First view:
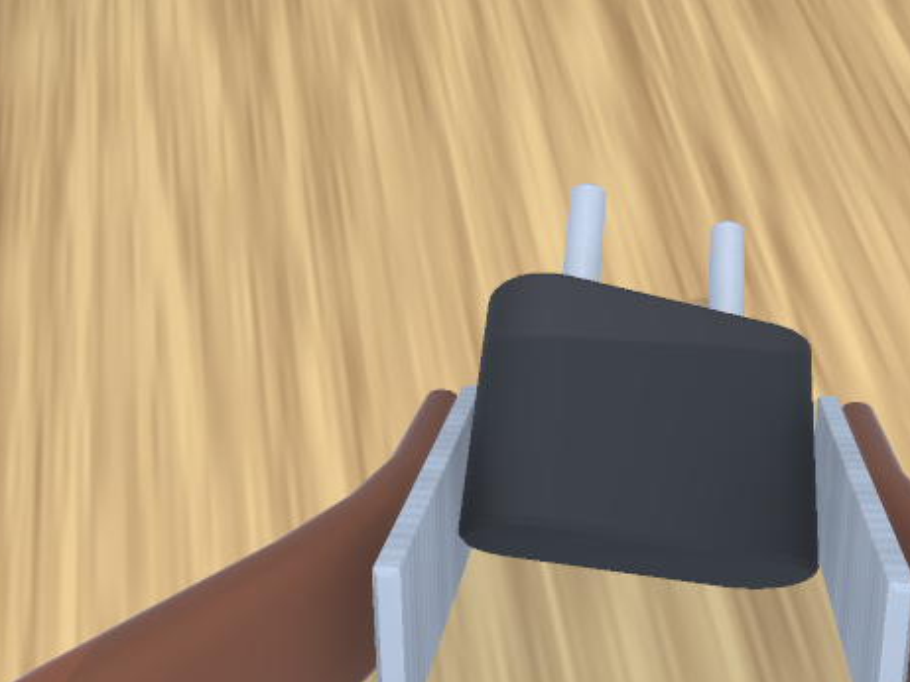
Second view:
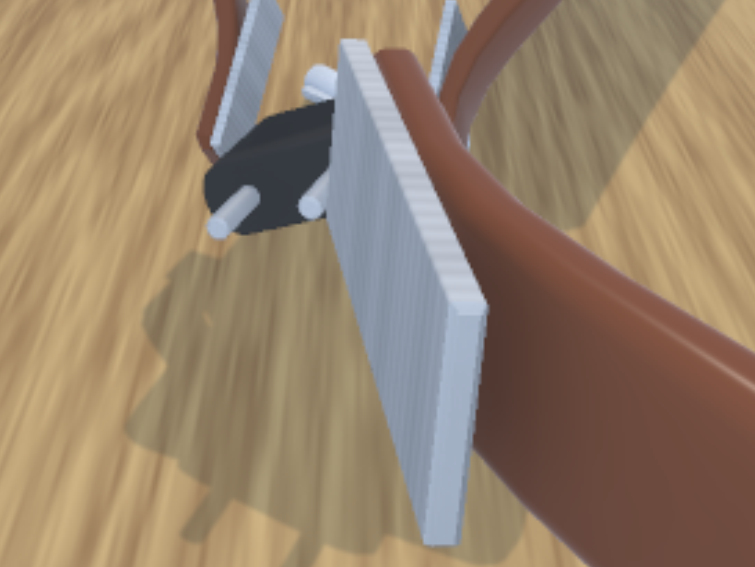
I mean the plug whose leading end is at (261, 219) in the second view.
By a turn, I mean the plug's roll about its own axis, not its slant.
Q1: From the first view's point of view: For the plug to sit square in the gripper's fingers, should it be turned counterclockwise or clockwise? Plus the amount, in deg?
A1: 22° counterclockwise

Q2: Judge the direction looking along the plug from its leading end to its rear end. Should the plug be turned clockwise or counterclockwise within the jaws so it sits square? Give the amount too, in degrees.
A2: 22° clockwise

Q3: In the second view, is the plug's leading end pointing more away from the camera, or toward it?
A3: Toward
